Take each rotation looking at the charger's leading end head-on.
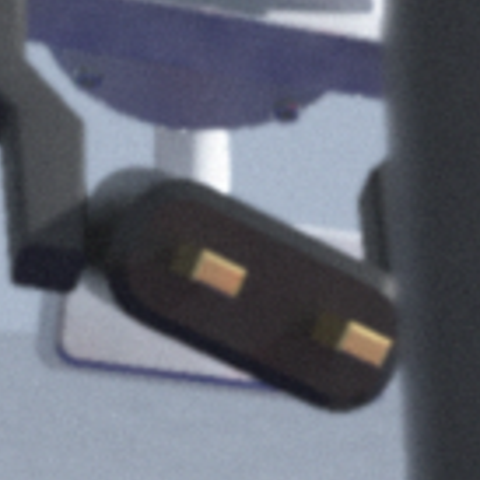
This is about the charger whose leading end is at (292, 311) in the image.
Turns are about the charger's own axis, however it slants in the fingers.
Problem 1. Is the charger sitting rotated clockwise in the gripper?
Yes
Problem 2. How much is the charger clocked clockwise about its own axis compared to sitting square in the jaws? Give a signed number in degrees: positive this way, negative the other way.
17
